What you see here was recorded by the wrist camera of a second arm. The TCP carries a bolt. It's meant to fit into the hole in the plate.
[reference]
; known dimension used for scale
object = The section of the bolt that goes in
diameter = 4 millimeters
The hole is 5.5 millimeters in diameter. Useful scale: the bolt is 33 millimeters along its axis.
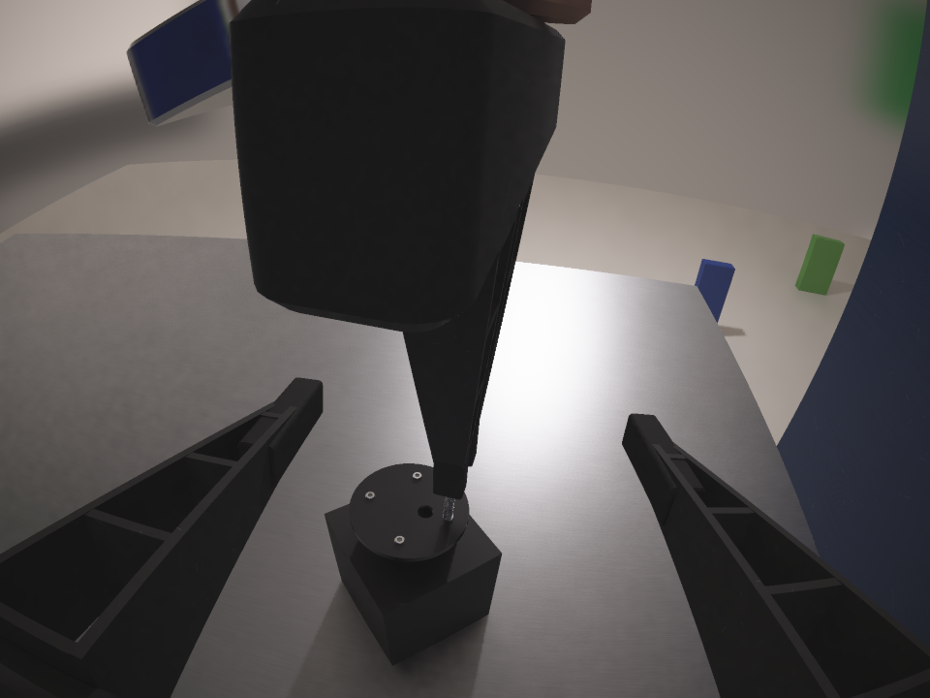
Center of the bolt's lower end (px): (447, 517)
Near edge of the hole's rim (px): (425, 517)
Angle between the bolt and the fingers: 6°
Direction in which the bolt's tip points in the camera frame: [-0.11, 0.86, 0.49]
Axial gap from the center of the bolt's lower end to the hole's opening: 2.2 mm
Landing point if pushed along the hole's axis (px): (447, 520)
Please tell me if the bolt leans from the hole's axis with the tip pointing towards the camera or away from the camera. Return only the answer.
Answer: Towards
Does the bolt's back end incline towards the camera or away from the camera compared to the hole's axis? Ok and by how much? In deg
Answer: Away, 5°
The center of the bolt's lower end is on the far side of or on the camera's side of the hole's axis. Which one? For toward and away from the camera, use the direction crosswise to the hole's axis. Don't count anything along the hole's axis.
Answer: Camera's side
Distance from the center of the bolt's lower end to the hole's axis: 9.8 mm
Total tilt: 6°
